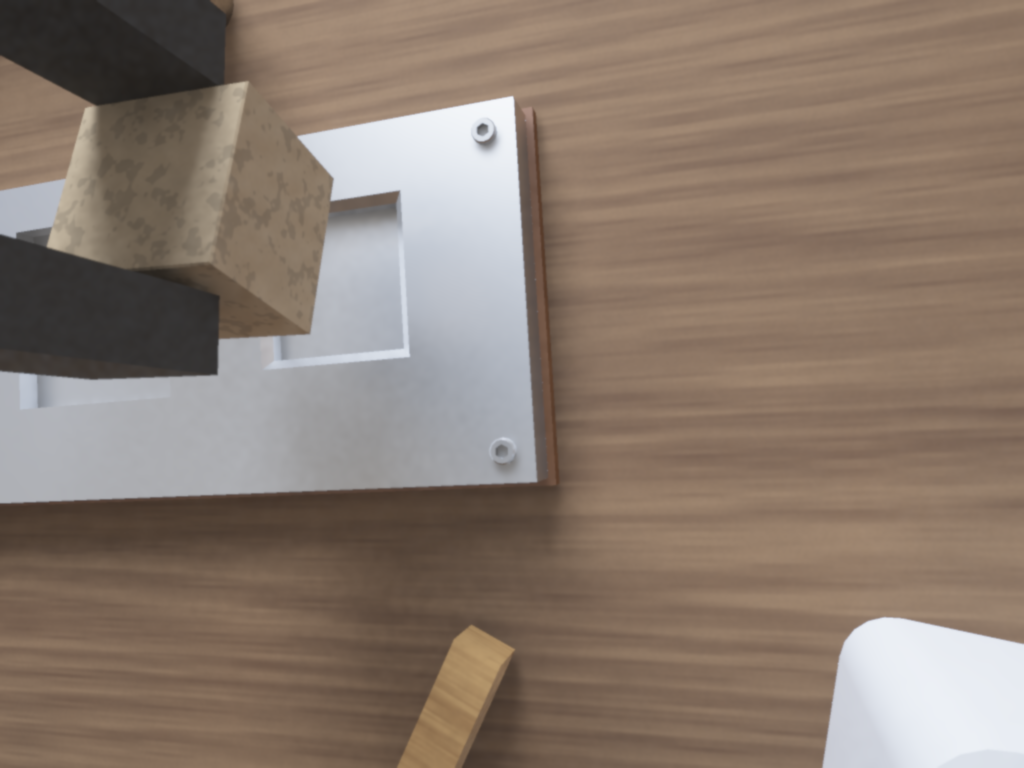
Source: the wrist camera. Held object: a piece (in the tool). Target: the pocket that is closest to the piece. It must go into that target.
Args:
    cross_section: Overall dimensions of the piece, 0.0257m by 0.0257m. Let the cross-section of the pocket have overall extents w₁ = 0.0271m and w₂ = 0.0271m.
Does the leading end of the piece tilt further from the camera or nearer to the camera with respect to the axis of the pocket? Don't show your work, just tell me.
Nearer
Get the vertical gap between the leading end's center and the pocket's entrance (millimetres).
25.4 mm
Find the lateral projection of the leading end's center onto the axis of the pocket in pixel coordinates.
(245, 254)
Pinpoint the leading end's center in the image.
(248, 261)
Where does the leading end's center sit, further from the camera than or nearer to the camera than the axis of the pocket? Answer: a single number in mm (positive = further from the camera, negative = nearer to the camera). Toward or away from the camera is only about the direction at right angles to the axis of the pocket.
-0.9
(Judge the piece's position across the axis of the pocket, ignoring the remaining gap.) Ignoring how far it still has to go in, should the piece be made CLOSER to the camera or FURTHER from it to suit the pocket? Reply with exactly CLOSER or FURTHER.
FURTHER
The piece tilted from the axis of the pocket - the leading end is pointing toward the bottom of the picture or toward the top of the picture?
Down
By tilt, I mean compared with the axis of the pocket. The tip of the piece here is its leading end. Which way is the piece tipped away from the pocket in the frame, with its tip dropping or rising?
dropping
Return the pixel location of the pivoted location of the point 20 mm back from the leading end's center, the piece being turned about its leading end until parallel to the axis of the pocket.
(153, 230)
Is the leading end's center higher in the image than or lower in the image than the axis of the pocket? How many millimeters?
Lower, 0.8 mm
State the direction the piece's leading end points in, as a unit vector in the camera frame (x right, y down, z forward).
[0.27, 0.31, 0.91]
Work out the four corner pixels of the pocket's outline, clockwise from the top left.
(263, 220), (392, 200), (400, 348), (268, 360)
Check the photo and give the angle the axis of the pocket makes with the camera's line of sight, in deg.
31.0°
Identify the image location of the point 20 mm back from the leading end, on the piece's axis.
(156, 190)
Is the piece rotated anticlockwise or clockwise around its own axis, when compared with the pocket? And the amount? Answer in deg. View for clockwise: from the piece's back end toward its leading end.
Clockwise, 2.7°
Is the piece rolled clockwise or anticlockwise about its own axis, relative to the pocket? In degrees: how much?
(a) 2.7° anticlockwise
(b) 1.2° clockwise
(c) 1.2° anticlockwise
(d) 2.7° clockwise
d
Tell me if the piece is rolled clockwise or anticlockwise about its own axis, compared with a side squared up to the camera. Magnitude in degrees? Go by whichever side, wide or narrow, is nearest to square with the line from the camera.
Anticlockwise, 35.7°
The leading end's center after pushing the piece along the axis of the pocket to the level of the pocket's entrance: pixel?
(332, 287)
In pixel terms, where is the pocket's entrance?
(329, 282)
